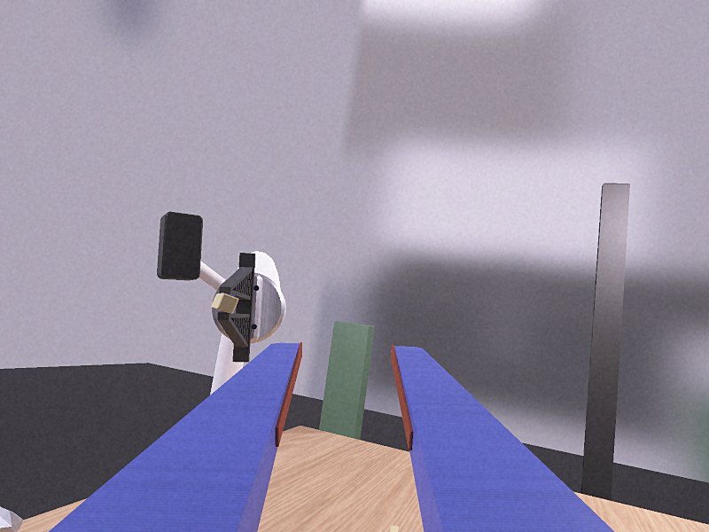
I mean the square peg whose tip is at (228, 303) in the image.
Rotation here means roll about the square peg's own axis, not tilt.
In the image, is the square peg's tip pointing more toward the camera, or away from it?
Toward
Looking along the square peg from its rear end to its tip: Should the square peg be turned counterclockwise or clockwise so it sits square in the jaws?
Clockwise
